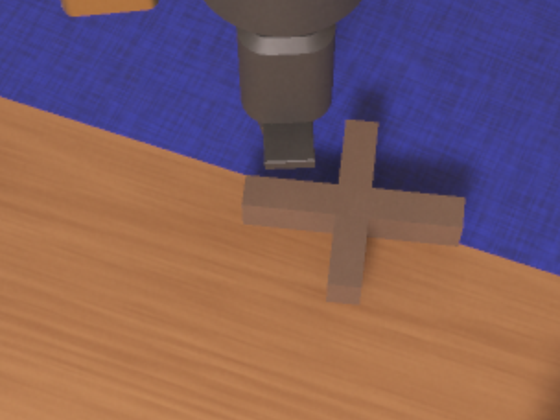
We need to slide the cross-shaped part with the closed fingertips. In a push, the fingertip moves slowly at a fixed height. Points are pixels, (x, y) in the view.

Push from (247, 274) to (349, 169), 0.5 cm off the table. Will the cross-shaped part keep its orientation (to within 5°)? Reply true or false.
false
